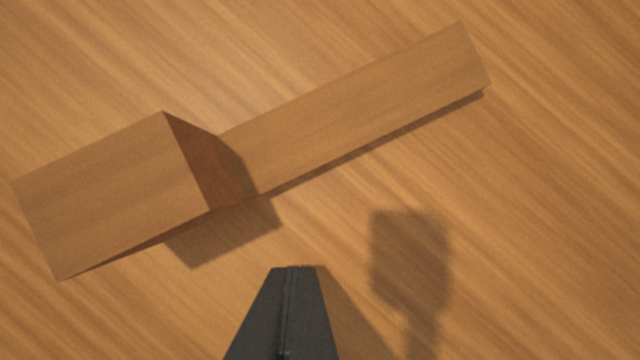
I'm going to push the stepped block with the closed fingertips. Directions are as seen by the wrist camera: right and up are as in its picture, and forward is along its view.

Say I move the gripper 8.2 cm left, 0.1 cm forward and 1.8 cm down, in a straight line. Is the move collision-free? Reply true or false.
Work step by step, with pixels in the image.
Path of the gripper's tip: [293, 272] to [92, 316]
Height above the table: 1.3 cm to 1.1 cm
Nothing is in the way.
Answer: true

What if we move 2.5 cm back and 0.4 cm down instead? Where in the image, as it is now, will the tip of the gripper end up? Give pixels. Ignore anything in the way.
[285, 314]

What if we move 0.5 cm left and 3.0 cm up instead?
[282, 197]
